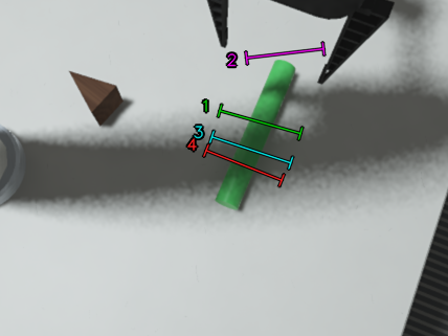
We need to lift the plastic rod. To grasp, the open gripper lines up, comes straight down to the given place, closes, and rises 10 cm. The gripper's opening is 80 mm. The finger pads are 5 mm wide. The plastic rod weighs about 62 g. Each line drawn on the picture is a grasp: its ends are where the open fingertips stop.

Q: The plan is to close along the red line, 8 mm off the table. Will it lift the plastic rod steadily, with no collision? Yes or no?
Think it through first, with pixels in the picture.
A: Open fingertips: (206, 150) and (281, 180)
Way in: clear.
The fingers overlap it by 16 mm from their tips.
Width at the pads: 23 mm
Once gripped, the pads press on it head-on.
Weight: about 62 g
Center of mass: (256, 133), 34 mm horizontally from the middle of where it's gripped
The pads can hold that.
Answer: Yes
